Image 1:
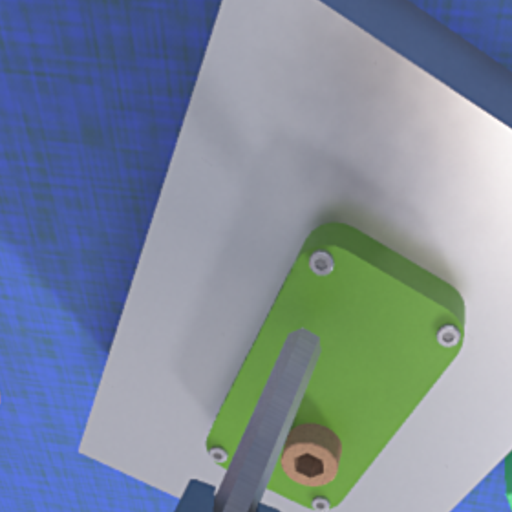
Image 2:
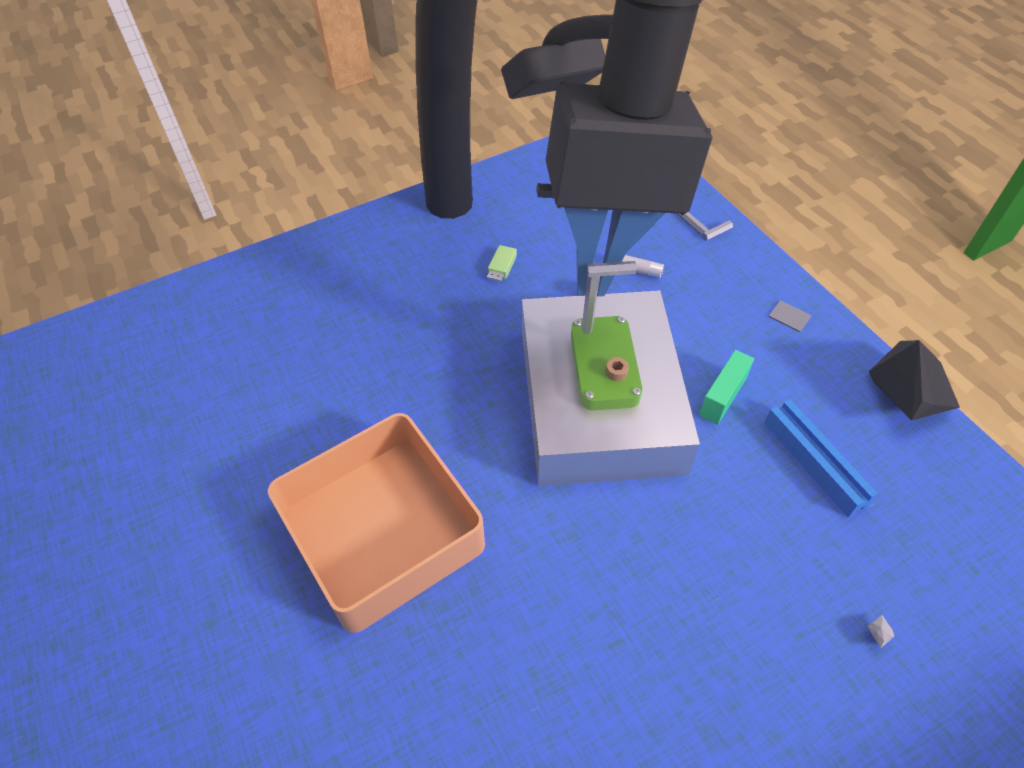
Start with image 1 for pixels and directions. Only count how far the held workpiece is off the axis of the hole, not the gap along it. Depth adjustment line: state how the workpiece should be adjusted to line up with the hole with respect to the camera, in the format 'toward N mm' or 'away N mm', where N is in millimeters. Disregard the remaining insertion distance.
away 41 mm

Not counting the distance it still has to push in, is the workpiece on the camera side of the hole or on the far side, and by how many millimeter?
On the camera side, 41 mm.

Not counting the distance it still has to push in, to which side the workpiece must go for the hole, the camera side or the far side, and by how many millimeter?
To the far side, 41 mm.

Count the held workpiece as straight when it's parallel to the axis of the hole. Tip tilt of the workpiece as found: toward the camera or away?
As found, the tip is tilted 9° toward the camera.

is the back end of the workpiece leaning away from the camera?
yes

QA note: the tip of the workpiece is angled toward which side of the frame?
Right

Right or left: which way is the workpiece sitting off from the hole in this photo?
left

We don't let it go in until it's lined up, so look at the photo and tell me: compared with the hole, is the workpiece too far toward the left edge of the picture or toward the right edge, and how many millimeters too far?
Toward the left edge, 11 mm

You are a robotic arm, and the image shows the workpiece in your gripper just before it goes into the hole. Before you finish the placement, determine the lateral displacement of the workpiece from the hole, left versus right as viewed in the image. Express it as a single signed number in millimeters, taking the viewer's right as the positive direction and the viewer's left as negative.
-11 mm
